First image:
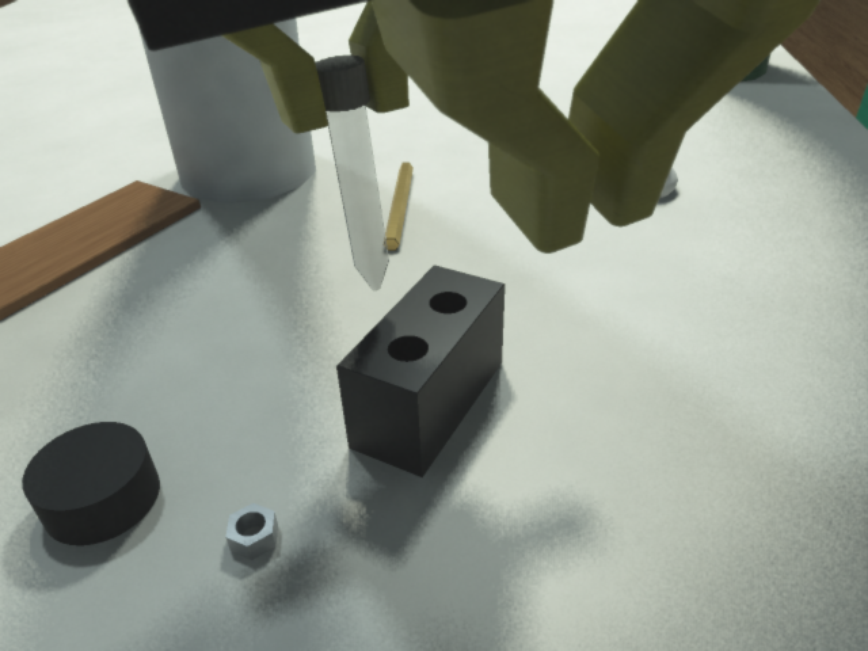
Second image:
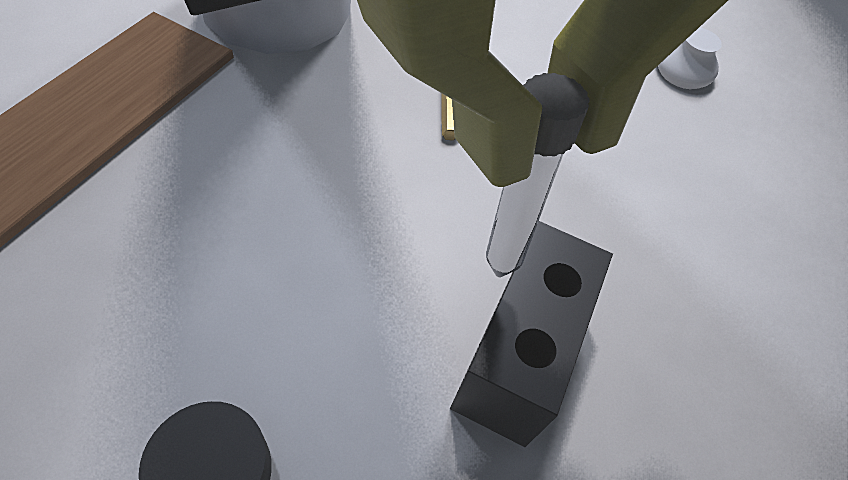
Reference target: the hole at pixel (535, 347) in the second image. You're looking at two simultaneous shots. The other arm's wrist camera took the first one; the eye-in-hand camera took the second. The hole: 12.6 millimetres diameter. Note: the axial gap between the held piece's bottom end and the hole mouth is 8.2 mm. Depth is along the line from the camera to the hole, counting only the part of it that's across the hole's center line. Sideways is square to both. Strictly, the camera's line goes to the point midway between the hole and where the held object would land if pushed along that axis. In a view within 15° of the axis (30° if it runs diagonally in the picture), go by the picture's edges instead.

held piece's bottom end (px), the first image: [376, 288]
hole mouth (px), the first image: [408, 348]
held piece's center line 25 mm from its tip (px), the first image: [364, 219]
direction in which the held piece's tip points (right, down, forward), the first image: [0.09, 0.79, 0.60]
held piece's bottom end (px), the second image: [499, 273]
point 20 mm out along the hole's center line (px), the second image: [556, 318]
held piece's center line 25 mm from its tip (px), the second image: [514, 226]
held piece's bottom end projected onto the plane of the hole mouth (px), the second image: [493, 286]
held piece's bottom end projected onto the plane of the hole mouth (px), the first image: [377, 309]

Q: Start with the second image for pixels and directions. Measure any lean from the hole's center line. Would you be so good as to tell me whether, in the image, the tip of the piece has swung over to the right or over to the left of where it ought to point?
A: It has swung 3° over to the right.

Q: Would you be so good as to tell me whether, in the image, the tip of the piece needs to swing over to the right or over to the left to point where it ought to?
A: It needs to swing 3° over to the left.

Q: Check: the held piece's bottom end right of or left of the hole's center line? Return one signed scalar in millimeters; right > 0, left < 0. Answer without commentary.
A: -19.9

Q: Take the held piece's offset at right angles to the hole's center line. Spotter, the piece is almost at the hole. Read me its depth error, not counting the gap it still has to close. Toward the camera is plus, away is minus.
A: -11.7 mm

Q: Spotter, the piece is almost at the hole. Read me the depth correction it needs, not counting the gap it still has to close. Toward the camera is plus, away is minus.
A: +11.7 mm

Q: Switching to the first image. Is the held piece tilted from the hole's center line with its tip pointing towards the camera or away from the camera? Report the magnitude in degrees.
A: 1° towards
